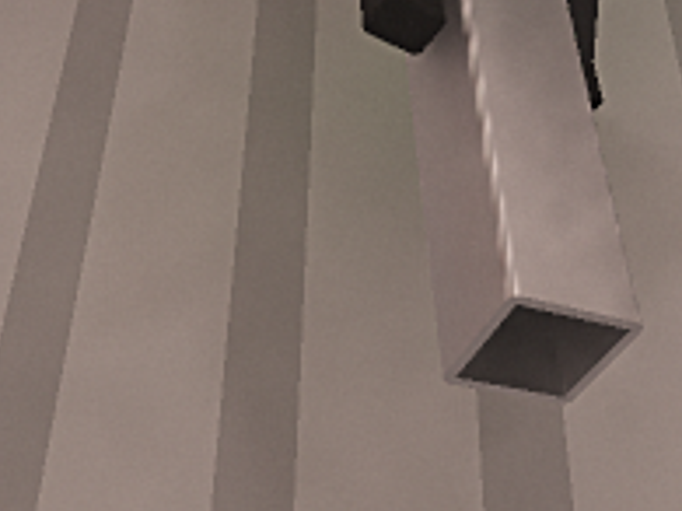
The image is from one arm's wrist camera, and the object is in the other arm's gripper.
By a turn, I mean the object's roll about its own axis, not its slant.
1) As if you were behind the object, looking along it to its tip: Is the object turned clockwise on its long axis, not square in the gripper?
Yes
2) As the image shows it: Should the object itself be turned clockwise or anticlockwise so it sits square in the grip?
Clockwise
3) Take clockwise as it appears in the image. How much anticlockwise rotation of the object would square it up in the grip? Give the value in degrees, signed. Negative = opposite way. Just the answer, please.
-9
